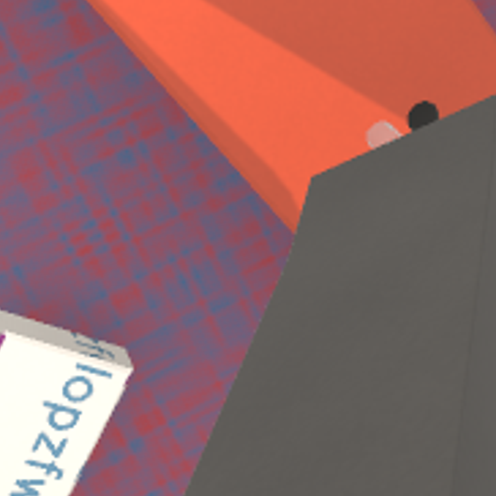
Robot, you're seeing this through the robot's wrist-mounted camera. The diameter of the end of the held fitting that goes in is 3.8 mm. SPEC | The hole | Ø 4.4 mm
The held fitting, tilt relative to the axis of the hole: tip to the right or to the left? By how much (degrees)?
Can't tell exactly from this view: probably between 13° left and 25° right. A closer look or another angle would help.

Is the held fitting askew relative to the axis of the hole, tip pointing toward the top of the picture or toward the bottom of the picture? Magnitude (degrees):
Hard to tell from this view: somewhere between 29° up and 9° down. I'd look again from closer, or from another side.
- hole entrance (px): (423, 117)
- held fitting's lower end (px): (379, 135)
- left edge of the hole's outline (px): (408, 119)
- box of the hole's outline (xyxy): [408, 102, 438, 132]
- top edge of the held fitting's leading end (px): (379, 121)
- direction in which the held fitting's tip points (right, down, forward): [-0.40, -0.32, 0.86]
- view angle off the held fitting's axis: 29°
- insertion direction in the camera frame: [-0.40, -0.31, 0.86]
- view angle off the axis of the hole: 29°

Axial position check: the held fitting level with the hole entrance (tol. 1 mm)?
no
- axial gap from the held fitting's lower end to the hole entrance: 6.2 mm
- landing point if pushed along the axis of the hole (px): (363, 119)
